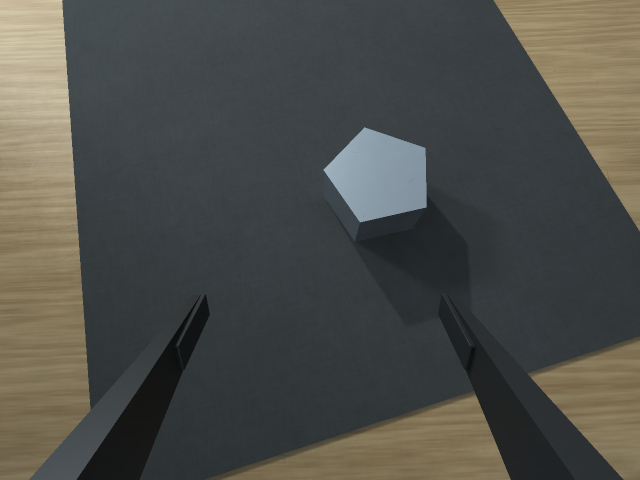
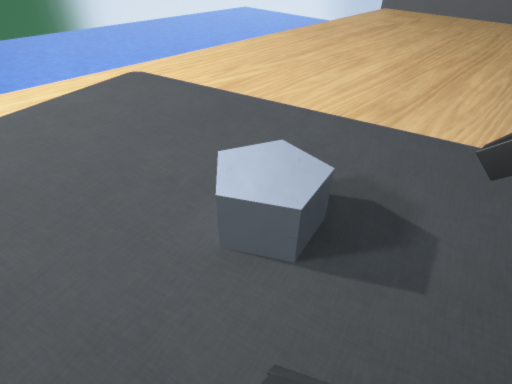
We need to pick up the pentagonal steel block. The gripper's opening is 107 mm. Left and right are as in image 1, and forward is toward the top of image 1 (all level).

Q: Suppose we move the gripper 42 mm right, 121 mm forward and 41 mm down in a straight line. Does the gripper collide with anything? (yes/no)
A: no
